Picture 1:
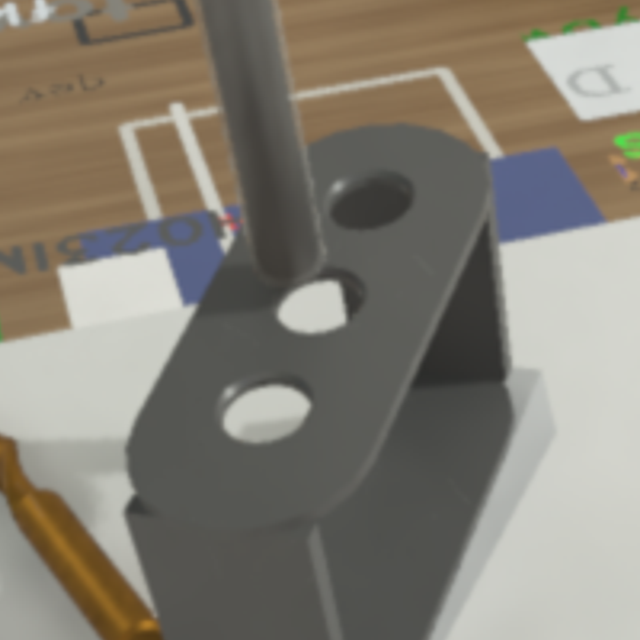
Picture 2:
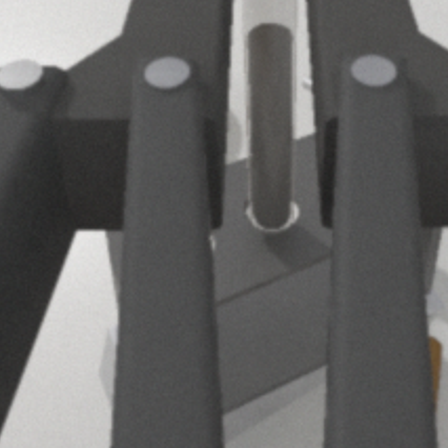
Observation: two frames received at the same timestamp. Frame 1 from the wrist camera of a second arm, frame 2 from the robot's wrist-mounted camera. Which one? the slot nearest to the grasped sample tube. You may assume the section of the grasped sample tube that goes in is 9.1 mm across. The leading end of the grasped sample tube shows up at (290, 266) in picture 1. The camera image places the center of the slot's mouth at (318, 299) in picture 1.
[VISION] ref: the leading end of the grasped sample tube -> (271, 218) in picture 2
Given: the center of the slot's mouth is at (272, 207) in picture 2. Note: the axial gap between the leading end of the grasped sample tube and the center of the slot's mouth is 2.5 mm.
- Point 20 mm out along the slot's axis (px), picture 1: (291, 160)
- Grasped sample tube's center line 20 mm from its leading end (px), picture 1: (260, 124)
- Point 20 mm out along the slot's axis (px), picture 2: (273, 139)
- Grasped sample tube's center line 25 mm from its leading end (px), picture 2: (271, 130)
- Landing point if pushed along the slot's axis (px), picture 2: (271, 226)
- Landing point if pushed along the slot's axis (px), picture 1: (293, 283)

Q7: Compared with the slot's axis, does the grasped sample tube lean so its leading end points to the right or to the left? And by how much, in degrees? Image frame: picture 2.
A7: Right, 1°

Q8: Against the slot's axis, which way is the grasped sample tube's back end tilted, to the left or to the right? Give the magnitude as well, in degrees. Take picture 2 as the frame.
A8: Left, 1°

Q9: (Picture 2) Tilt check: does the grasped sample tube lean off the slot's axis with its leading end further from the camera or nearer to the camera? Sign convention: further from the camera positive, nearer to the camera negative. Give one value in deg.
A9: 1

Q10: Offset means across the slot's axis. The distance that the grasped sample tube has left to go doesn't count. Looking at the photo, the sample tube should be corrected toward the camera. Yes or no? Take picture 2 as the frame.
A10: No
